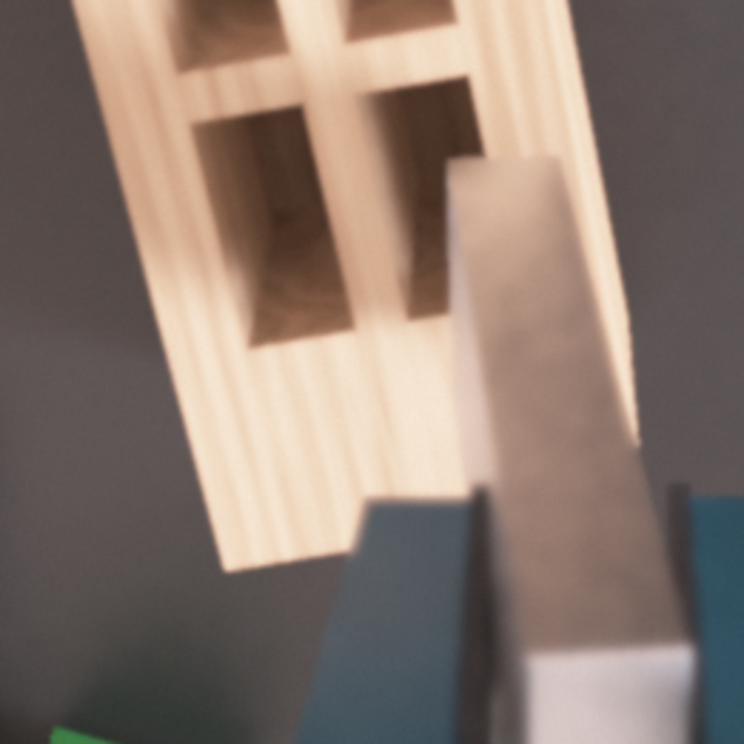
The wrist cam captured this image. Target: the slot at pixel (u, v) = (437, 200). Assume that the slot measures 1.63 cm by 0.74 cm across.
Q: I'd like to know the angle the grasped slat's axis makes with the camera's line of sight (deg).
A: 24°

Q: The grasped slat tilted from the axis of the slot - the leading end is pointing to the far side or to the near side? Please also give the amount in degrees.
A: far side, 1°

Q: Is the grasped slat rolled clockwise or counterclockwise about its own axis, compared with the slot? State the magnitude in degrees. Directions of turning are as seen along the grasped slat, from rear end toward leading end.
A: clockwise, 10°

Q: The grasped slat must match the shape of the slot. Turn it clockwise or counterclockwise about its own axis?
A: counterclockwise

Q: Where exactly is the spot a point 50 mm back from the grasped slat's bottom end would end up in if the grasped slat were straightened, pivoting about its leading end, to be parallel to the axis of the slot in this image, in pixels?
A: [498, 729]

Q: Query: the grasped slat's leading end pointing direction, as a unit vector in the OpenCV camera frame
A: [-0.10, -0.36, 0.93]

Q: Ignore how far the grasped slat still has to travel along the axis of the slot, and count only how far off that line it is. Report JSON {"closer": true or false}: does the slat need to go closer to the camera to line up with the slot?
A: {"closer": true}

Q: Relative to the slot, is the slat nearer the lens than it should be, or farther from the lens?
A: Farther

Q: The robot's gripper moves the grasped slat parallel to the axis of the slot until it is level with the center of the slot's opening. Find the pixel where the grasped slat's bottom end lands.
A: [505, 244]

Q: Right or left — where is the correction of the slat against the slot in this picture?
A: Left

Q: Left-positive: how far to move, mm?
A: 4 mm

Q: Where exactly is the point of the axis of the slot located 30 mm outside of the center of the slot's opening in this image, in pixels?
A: [421, 420]

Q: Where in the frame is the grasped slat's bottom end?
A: [504, 273]

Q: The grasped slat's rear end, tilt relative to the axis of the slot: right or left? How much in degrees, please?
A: right, 5°

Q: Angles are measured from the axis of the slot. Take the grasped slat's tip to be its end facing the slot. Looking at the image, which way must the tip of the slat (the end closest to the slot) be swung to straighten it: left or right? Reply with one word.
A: right

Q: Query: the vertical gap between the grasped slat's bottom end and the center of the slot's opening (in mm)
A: 4 mm

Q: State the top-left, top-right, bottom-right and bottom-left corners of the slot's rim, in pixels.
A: [354, 93], [469, 73], [518, 303], [406, 322]
